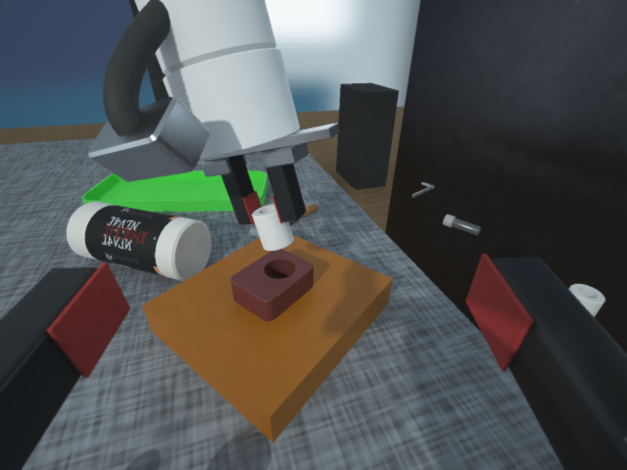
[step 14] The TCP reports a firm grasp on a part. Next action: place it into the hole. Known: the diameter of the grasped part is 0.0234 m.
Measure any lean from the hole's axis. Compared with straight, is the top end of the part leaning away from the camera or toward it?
Away
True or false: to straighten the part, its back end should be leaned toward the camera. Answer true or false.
true
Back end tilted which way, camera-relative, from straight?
Away from the camera.
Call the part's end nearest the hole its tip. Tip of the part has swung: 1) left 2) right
2
